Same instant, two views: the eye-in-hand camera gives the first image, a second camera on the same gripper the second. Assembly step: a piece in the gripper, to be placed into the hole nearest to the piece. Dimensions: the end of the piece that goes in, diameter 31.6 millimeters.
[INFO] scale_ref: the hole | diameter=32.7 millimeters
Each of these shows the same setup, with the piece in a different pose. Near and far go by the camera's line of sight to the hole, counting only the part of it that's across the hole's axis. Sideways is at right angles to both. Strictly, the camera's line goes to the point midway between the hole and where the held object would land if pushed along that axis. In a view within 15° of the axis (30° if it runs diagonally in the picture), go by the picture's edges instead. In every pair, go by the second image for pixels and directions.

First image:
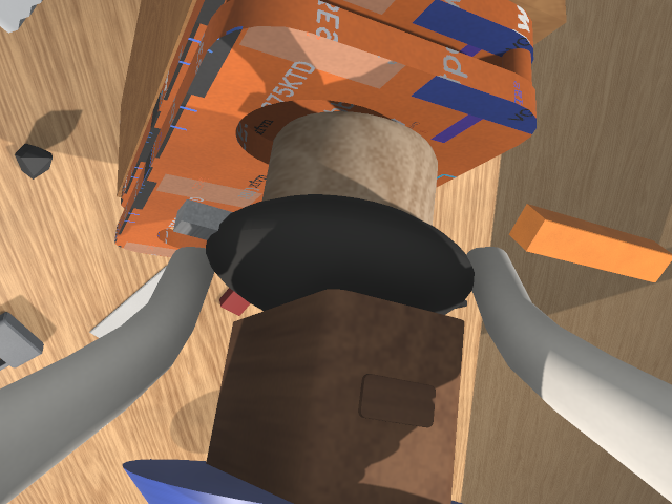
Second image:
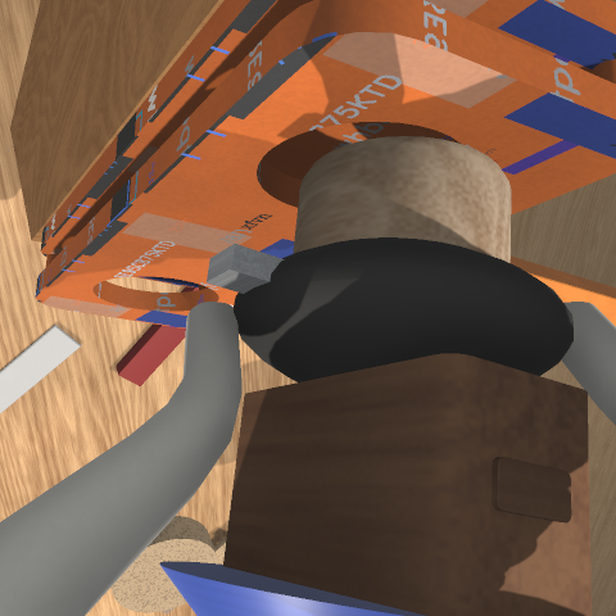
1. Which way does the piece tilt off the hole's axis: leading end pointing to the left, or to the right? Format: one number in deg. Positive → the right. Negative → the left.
+5
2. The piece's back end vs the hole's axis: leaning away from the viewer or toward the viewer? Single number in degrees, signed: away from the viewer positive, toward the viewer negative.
-3
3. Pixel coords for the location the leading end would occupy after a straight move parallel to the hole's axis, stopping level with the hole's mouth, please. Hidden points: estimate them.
(401, 178)
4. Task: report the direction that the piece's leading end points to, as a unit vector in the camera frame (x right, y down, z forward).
[0.14, -0.95, 0.29]

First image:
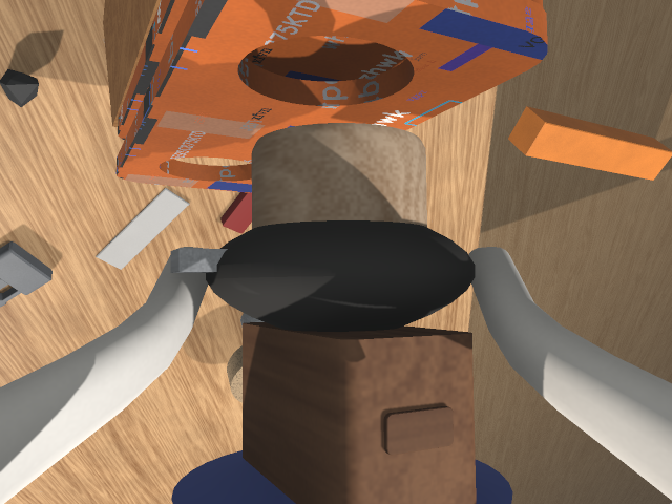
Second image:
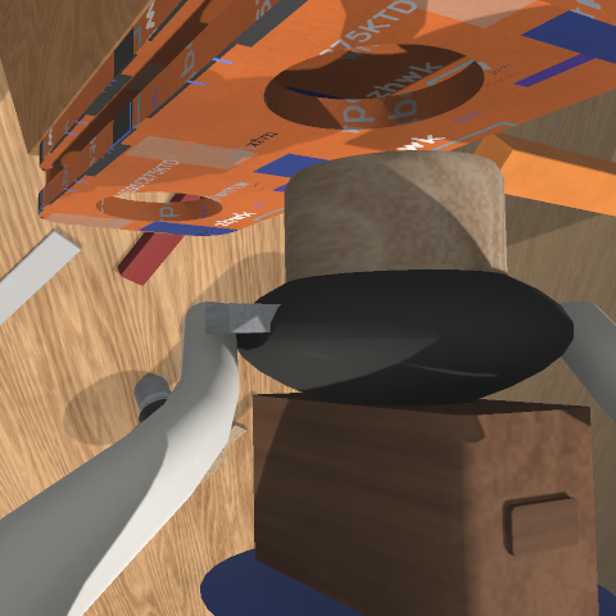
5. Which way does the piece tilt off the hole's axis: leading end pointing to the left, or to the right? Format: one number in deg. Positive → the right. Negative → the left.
0
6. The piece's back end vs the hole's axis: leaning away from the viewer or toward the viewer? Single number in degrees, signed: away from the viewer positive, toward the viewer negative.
+2
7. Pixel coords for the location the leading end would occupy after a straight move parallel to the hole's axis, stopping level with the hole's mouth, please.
(387, 90)
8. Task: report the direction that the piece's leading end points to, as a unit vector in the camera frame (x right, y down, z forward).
[-0.01, -1.00, 0.06]

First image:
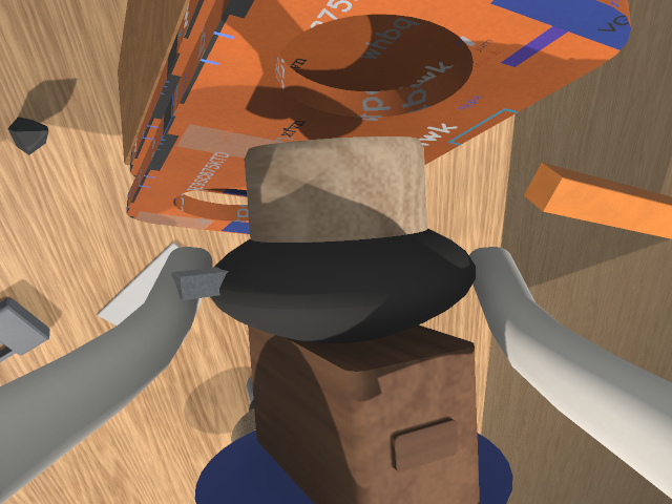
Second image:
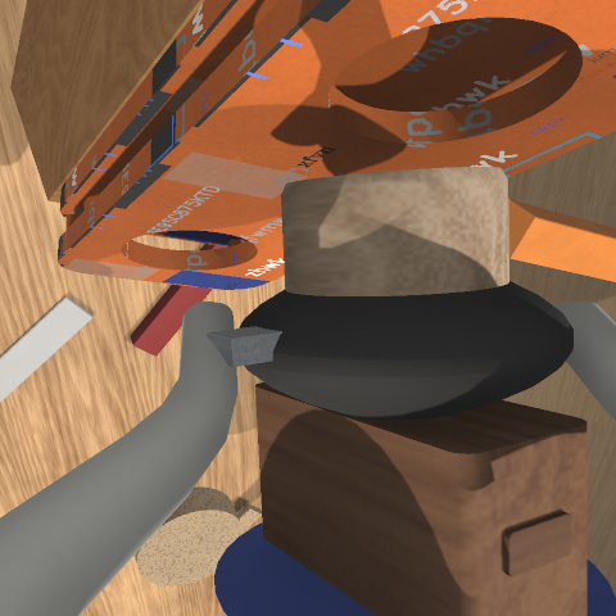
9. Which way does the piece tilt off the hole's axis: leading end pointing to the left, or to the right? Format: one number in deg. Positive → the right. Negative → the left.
+2
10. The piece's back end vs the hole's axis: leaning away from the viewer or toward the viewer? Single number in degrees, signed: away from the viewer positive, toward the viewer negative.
+19
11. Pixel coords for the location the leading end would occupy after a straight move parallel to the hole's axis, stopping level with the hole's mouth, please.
(386, 118)
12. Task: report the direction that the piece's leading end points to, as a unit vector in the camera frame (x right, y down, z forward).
[-0.06, -0.99, -0.11]

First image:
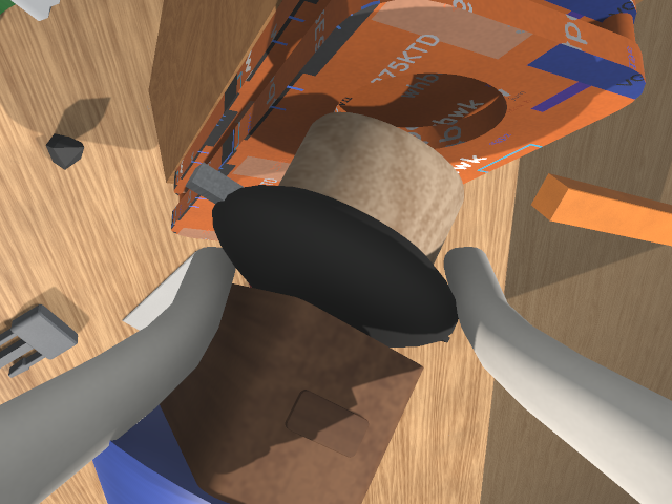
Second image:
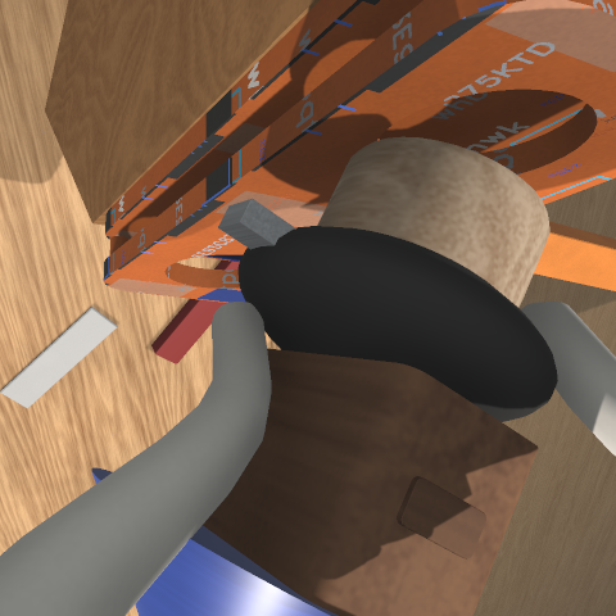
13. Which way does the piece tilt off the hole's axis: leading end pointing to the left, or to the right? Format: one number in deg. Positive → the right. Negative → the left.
+25
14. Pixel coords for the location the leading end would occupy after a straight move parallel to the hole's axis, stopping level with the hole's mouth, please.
(441, 143)
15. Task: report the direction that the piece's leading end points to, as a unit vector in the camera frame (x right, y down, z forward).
[0.45, -0.87, 0.19]
